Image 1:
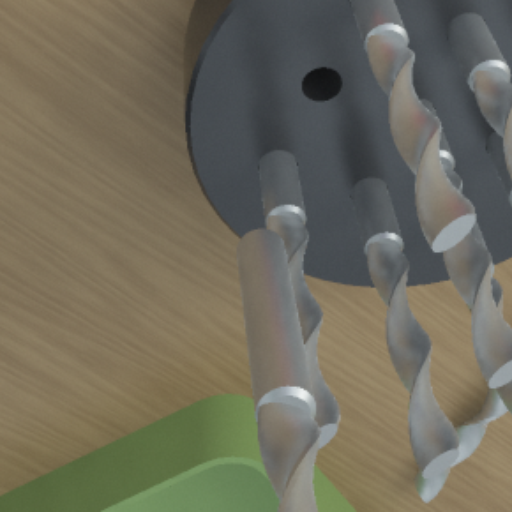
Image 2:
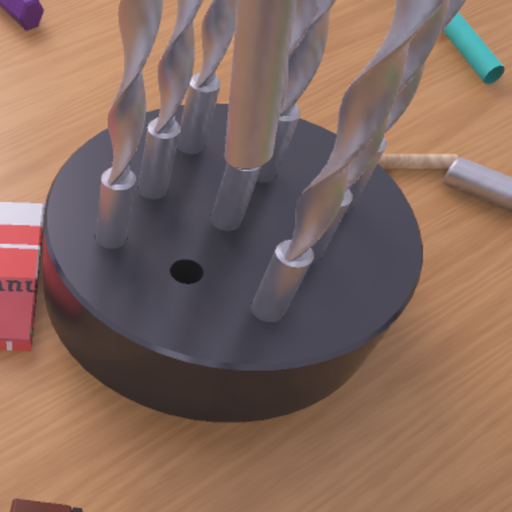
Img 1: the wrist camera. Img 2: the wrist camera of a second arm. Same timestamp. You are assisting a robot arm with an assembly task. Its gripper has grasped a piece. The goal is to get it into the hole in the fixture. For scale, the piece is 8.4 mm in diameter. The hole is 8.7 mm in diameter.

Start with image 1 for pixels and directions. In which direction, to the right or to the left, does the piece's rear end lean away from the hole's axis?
Right

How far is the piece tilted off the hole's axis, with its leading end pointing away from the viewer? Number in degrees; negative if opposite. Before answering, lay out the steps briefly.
If it were straight, the piece would be seen about 43° from end-on
It's seen about 33° from end-on
Its rear end leans 43 - 33 = 10° toward the viewer, so its leading end points away from the viewer
Answer: +10

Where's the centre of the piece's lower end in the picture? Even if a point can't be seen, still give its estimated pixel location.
[260, 247]

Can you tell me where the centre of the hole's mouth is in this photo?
[321, 84]

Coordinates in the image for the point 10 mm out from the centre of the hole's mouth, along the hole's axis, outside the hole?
[328, 112]

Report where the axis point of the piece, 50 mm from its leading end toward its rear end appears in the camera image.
[293, 462]

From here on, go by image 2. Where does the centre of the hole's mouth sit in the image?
[186, 271]

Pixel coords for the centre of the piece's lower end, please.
[248, 157]

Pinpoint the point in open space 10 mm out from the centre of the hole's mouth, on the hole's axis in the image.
[195, 240]

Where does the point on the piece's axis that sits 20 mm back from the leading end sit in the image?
[262, 36]

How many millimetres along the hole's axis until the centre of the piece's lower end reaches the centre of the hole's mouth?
44.0 mm

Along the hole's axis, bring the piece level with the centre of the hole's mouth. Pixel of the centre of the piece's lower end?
[193, 322]

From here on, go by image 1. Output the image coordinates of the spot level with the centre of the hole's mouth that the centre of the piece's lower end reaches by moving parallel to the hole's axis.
[243, 100]
